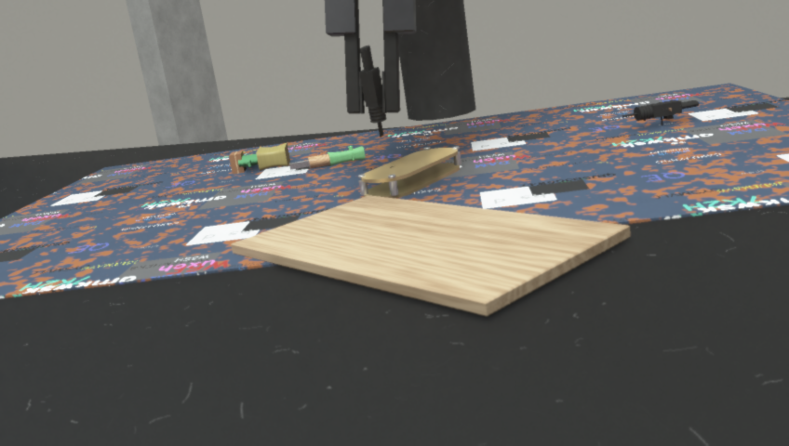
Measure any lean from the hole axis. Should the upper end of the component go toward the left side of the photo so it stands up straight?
No

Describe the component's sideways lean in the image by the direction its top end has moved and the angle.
Left, 2°

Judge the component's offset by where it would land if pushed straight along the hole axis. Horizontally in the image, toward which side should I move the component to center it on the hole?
The right.

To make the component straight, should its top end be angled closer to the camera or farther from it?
It should be angled farther from the camera.
